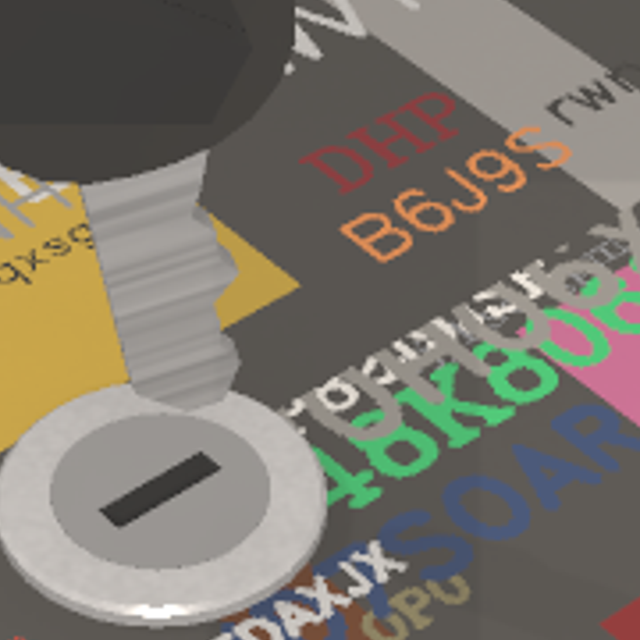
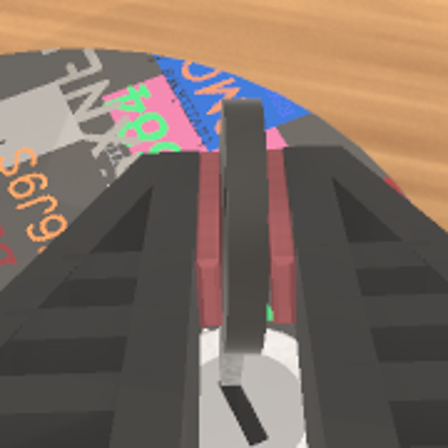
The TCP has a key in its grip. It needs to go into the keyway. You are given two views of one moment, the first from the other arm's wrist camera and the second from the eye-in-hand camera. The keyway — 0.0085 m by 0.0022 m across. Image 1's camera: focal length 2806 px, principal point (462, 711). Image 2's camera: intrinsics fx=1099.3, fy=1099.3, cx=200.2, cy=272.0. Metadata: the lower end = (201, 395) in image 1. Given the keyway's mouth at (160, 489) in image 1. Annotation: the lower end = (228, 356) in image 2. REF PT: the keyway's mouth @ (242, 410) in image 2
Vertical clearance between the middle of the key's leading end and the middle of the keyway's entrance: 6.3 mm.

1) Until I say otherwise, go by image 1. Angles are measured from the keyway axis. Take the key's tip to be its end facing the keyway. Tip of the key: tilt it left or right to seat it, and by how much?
Left by 7°
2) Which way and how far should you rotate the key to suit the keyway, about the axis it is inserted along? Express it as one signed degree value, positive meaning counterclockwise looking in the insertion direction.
+23°
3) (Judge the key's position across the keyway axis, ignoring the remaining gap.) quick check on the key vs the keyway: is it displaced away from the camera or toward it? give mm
away from the camera, 2.0 mm
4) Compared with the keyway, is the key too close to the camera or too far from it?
Too far
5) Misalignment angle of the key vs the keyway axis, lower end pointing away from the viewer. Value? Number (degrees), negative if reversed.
6
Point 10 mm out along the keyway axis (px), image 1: (155, 375)
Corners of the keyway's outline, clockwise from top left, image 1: (97, 510), (201, 450), (222, 469), (119, 529)
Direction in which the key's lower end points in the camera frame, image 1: [0.07, 0.56, 0.82]
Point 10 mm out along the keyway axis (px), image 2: (240, 367)
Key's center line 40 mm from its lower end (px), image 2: (246, 171)
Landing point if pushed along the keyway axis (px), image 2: (230, 383)
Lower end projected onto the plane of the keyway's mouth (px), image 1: (203, 466)
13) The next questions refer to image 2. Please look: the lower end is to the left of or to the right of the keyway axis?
Left
